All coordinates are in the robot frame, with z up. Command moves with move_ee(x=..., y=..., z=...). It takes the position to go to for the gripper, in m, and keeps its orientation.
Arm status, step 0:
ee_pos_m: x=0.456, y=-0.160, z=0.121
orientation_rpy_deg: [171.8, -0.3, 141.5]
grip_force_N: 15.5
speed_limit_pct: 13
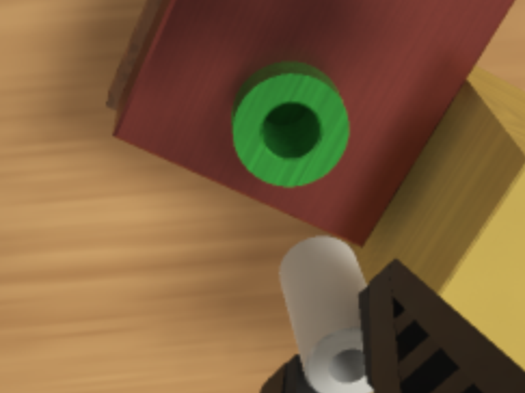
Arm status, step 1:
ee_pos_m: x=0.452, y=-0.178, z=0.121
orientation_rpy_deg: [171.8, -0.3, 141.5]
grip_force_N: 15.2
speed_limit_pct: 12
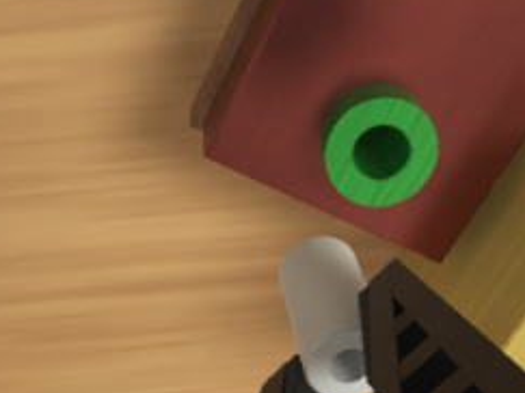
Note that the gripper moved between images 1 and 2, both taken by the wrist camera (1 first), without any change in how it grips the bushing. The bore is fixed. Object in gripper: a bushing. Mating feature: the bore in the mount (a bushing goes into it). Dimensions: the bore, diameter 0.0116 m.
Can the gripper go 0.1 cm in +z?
move_ee(x=0.452, y=-0.178, z=0.122)
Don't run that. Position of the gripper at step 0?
x=0.456, y=-0.160, z=0.121
